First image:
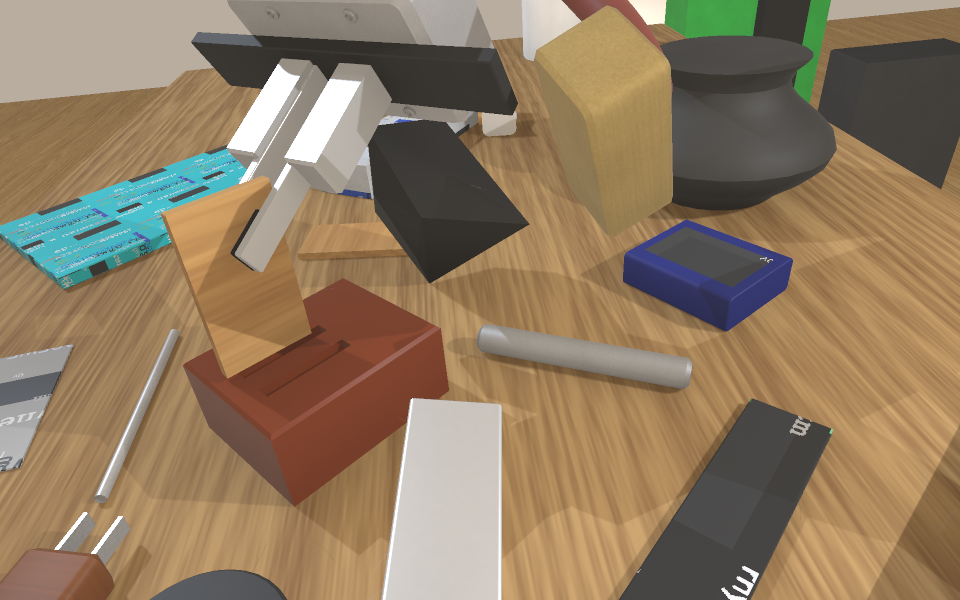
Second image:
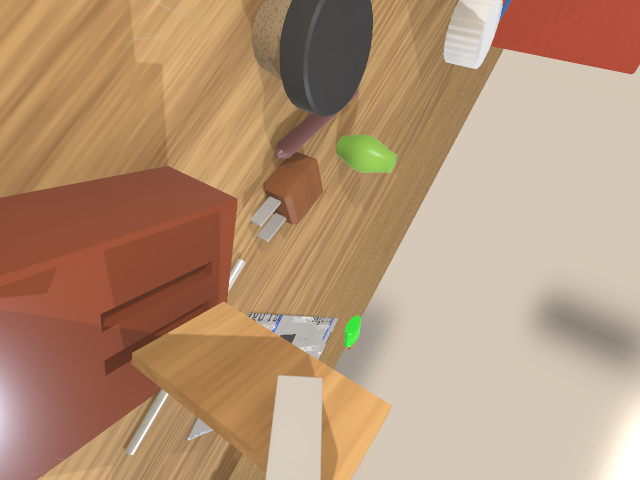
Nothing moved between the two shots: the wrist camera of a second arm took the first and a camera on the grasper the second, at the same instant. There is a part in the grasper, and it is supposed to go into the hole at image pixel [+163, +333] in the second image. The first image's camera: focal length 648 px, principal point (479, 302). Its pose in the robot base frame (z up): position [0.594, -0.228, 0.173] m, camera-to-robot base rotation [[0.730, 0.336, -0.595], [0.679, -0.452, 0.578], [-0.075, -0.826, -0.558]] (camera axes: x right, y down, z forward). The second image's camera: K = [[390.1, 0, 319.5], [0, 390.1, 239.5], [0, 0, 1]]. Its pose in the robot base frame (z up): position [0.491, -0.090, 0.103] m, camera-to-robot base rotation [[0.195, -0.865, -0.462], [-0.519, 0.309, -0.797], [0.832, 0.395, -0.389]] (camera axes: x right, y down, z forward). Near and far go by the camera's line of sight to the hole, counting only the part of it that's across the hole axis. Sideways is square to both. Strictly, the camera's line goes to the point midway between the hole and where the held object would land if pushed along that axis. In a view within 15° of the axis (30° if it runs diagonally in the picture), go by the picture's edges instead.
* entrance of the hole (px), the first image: (283, 350)
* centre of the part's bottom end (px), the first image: (268, 353)
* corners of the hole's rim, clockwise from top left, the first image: (235, 372), (318, 325), (327, 330), (244, 378)
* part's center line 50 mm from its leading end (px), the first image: (228, 228)
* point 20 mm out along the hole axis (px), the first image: (269, 305)
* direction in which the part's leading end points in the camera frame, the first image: [0.07, 0.83, 0.56]
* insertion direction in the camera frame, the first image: [0.07, 0.83, 0.56]
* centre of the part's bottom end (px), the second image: (182, 329)
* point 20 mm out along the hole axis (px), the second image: (213, 369)
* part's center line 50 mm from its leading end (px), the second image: (322, 426)
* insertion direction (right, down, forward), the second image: [-0.83, -0.39, 0.39]
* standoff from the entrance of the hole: 1.9 mm
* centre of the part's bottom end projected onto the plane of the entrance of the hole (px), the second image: (178, 326)
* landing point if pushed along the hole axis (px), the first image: (270, 357)
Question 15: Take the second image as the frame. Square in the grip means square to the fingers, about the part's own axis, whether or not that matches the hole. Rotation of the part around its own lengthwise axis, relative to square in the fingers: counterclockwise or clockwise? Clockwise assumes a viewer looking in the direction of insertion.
clockwise
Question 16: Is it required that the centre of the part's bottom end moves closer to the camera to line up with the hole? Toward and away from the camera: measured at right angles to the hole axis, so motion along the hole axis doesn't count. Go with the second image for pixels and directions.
yes
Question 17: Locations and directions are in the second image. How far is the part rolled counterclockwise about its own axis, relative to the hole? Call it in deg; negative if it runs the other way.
-3
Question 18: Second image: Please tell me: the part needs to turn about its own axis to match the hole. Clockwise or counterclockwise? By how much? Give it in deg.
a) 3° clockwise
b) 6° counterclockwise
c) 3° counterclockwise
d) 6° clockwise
c
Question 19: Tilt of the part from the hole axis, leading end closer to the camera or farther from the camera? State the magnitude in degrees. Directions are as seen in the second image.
0°
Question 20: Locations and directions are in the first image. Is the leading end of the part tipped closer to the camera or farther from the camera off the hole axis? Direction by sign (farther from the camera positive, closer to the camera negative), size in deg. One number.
0
